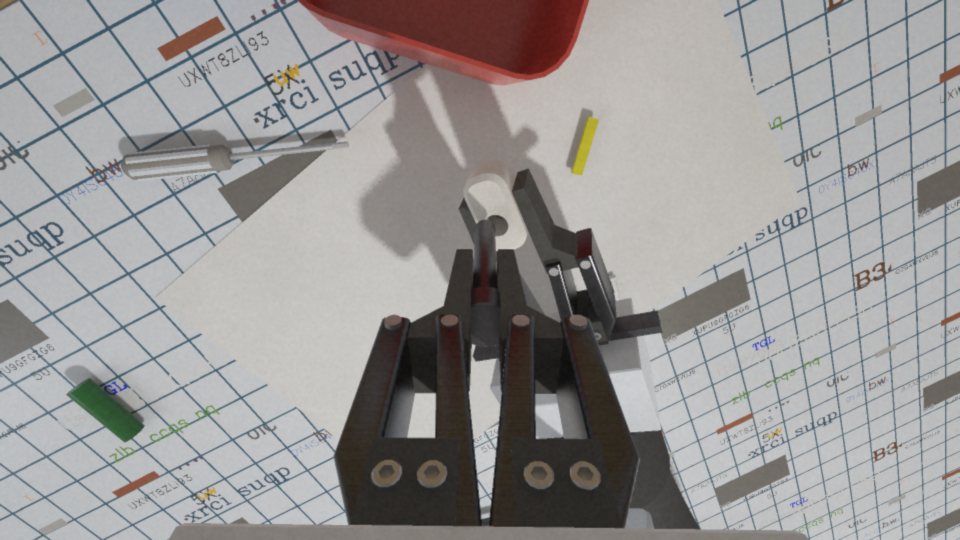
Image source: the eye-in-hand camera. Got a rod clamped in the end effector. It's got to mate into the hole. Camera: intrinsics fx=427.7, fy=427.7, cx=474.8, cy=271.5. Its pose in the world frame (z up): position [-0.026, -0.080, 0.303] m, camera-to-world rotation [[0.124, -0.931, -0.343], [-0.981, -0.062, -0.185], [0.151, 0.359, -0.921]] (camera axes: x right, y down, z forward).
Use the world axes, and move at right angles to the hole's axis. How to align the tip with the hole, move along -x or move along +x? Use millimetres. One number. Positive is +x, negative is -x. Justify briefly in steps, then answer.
Move right ≈ 4.2 mm, along [-0.22, -0.94, 0.27]
Move farther from the camera ≈ 0.6 mm, along [-0.94, 0.13, -0.33]
x: 4.2 × -0.22 + 0.6 × -0.94 = -1.5 mm
Answer: -1.5
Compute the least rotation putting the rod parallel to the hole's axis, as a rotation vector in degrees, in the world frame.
[-11, -4, -2]
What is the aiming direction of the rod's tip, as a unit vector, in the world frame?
[0.22, -0.14, -0.97]
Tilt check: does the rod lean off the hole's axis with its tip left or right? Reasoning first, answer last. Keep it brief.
Tip at [485, 228]
50 mm back along its center line: [485, 296]
If it were straight, that would be at [456, 298]
The difference has a component of 25.7 px right
At about 2.95 px/mm, that's 25.7 / 2.95 = 8.7 mm
Its back end leans asin(8.7 / 50) = 10° that way, so its tip points left
Answer: left
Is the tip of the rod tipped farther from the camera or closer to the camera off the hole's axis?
farther
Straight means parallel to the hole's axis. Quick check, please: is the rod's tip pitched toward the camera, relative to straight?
No
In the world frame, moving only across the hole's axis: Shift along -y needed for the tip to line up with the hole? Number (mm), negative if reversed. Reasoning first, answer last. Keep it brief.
Move right ≈ 4.2 mm, along [-0.22, -0.94, 0.27]
Move farther from the camera ≈ 0.6 mm, along [-0.94, 0.13, -0.33]
y: 4.2 × -0.94 + 0.6 × 0.13 = -3.9 mm
Answer: 3.9
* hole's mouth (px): [496, 225]
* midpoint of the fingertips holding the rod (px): [485, 274]
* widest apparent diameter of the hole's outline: 24 px
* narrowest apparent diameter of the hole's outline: 21 px
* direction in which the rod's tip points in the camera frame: [0.02, -0.54, 0.84]
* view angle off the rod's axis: 27°
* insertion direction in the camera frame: [0.21, -0.56, 0.80]
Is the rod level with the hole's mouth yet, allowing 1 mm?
no
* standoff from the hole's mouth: 6.4 mm
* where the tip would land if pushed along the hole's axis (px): [487, 221]
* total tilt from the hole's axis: 11°
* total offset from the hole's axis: 4.3 mm
